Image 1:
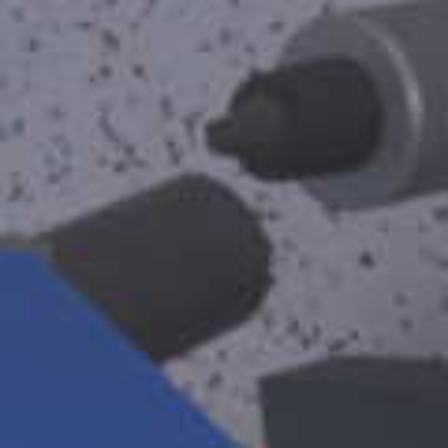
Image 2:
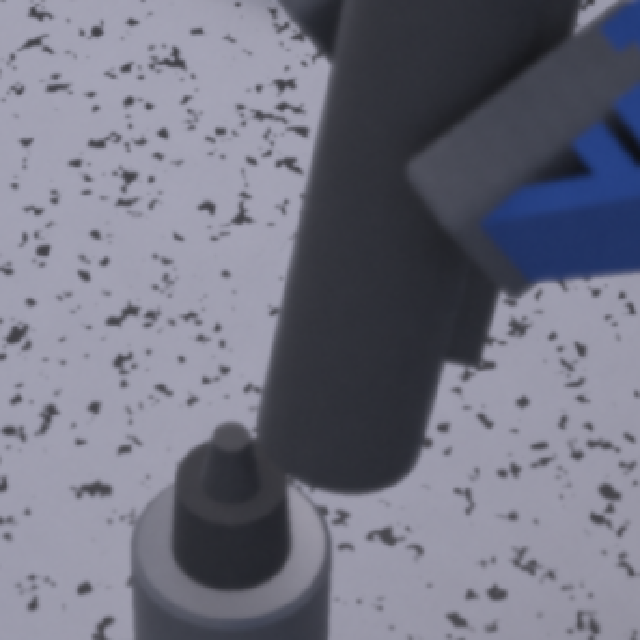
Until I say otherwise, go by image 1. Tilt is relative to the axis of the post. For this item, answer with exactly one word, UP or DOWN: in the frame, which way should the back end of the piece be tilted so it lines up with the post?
UP
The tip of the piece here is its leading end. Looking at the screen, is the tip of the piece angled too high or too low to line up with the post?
Too high
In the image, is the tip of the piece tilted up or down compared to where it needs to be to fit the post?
up
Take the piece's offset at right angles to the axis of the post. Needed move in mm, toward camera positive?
0.9 mm
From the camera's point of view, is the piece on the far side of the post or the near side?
The far side
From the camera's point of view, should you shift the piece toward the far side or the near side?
The near side
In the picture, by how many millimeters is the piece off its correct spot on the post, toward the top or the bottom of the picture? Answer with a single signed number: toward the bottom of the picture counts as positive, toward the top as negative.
+8.2 mm
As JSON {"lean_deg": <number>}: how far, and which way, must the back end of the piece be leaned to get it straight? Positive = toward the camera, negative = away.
{"lean_deg": -6}
